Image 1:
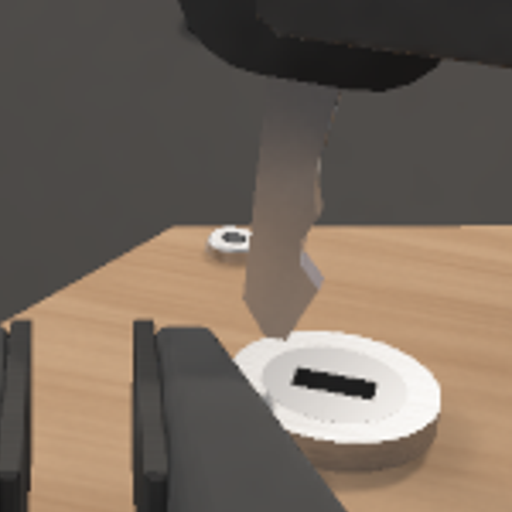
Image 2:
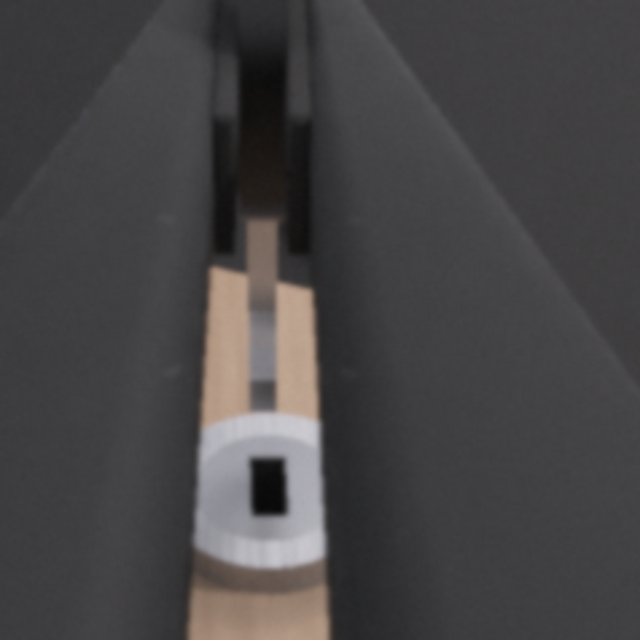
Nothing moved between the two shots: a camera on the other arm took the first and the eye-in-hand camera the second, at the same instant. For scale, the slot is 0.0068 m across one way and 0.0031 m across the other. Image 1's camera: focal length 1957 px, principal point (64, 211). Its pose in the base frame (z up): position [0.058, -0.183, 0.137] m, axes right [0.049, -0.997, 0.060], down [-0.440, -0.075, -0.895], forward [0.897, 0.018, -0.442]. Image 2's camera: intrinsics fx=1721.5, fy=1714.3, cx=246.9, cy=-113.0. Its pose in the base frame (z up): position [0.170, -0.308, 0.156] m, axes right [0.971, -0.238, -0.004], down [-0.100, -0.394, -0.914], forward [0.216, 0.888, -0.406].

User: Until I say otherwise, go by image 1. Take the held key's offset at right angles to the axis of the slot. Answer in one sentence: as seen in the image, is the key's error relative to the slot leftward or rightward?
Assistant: Its error is leftward.
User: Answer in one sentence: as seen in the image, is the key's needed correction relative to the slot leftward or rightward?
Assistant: Its needed correction is rightward.
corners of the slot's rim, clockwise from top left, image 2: (249, 457), (286, 456), (289, 516), (250, 517)
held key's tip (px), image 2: (262, 405)
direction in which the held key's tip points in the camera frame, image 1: [-0.06, 0.90, 0.44]
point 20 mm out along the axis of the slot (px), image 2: (269, 286)
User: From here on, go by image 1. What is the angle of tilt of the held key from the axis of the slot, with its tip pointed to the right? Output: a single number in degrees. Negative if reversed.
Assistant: 0
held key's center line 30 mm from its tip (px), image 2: (262, 95)
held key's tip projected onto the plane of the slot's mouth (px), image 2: (262, 442)
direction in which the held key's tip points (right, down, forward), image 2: [0.00, 0.91, 0.41]
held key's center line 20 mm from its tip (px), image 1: (306, 106)
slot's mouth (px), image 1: (334, 384)
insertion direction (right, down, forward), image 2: [0.00, 0.91, 0.41]
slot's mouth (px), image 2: (268, 486)
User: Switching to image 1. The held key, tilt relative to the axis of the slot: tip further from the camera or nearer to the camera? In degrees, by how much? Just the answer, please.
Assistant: 0°
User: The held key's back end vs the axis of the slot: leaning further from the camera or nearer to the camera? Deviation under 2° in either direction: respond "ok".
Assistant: ok
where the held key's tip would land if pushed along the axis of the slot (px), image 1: (273, 374)
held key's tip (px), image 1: (278, 332)
